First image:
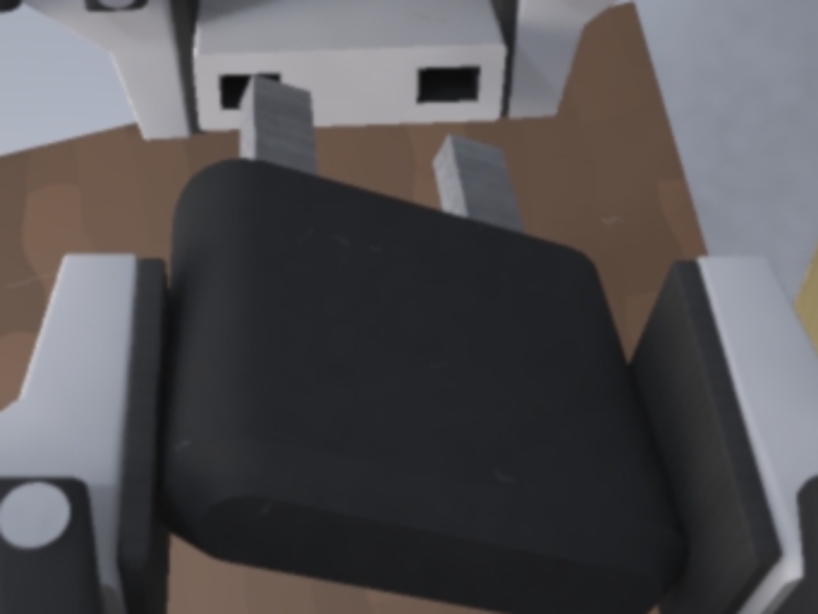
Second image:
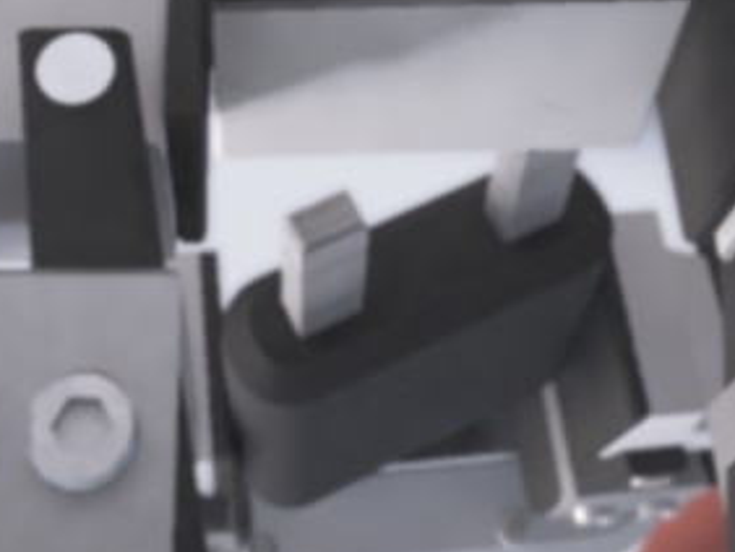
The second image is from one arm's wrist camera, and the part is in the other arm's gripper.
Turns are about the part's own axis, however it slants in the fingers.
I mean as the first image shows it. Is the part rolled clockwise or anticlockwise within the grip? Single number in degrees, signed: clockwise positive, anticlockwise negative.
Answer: +19.4
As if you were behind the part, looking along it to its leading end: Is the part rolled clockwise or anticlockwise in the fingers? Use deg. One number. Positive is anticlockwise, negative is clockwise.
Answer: -19.4
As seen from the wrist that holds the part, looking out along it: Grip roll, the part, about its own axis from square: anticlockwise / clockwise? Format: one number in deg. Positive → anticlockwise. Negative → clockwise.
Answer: -19.4
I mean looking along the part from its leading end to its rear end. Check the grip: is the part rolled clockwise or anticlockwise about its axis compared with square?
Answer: Anticlockwise
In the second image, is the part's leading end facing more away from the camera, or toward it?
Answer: Toward
